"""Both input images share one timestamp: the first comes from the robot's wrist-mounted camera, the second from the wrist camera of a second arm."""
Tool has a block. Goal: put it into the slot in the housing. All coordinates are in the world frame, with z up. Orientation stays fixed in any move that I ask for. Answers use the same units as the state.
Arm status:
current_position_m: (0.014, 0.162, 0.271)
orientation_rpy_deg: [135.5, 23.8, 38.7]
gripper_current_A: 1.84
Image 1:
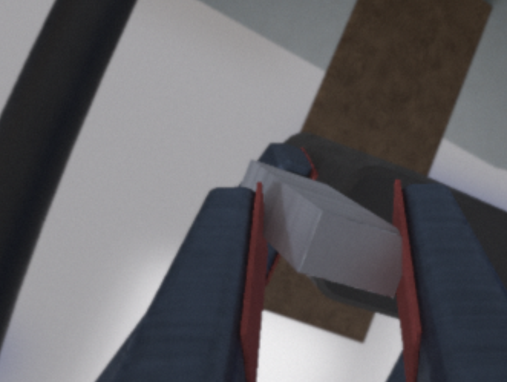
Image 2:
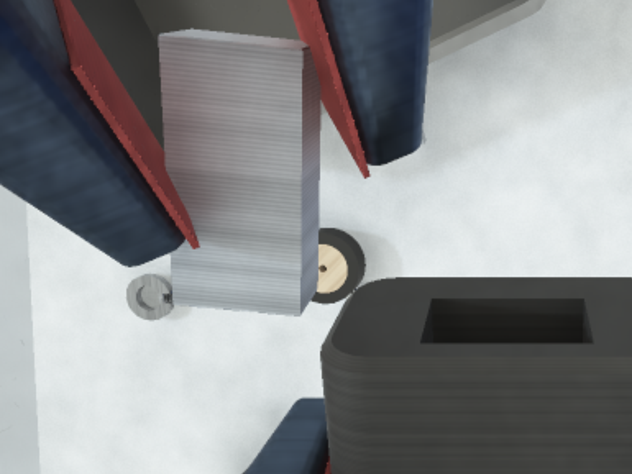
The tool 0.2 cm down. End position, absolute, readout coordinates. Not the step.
(0.014, 0.162, 0.269)
